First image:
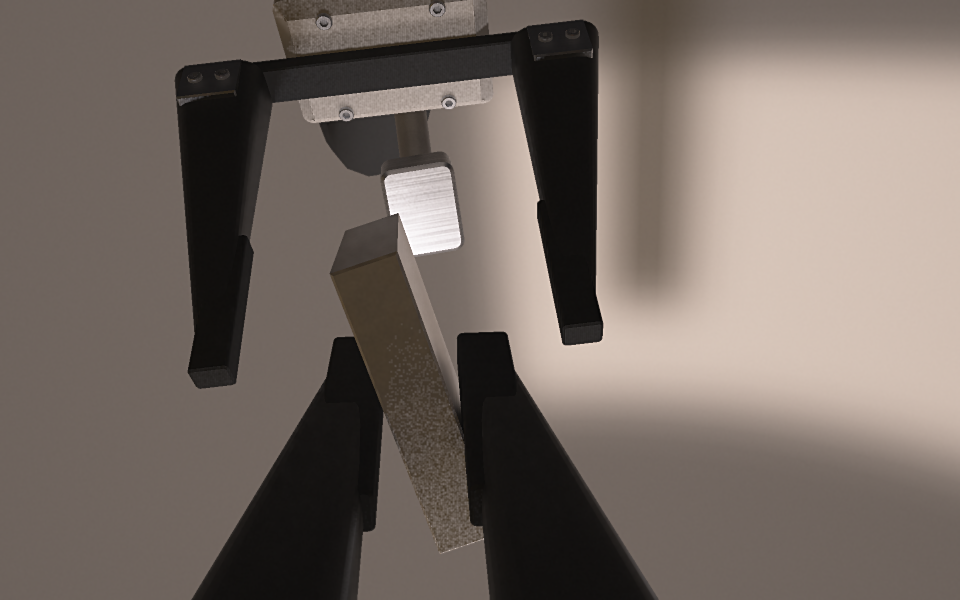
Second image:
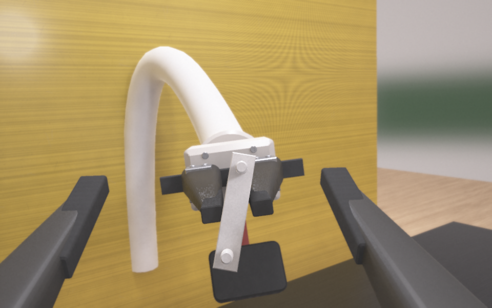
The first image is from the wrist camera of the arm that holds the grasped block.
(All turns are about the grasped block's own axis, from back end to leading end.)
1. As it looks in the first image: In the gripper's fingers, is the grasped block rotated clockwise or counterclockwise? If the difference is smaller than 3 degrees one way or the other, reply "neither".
counterclockwise
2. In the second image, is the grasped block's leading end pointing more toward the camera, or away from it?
toward
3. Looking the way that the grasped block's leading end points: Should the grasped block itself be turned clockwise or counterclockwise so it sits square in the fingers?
clockwise
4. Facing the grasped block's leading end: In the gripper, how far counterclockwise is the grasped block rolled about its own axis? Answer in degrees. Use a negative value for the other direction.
-17
